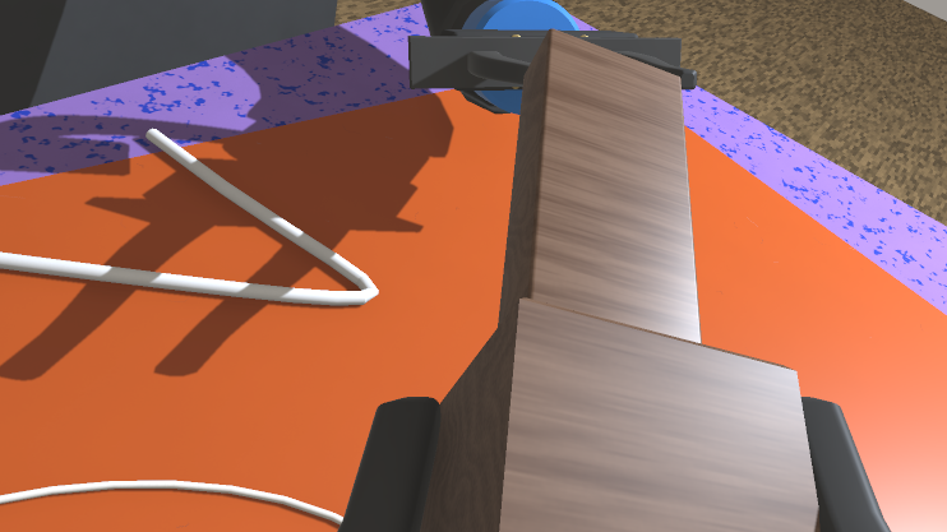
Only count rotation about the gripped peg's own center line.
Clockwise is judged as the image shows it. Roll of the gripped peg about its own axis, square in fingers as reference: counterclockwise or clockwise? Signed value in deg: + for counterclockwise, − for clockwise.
-25
